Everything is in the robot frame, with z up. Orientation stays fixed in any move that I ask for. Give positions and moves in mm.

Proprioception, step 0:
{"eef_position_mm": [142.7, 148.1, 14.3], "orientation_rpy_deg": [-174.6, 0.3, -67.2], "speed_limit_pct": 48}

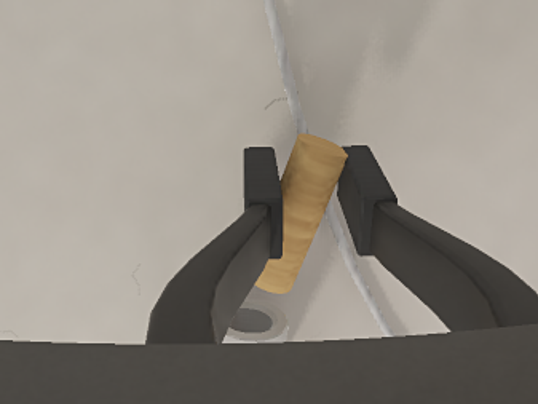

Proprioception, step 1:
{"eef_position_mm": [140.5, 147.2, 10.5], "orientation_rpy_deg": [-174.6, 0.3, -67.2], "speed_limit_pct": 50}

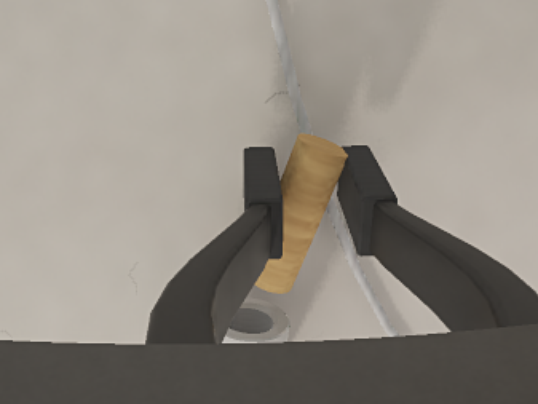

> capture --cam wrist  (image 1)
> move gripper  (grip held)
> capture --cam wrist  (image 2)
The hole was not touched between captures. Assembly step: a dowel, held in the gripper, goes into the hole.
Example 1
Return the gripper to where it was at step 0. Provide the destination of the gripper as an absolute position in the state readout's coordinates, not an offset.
[142.7, 148.1, 14.3]
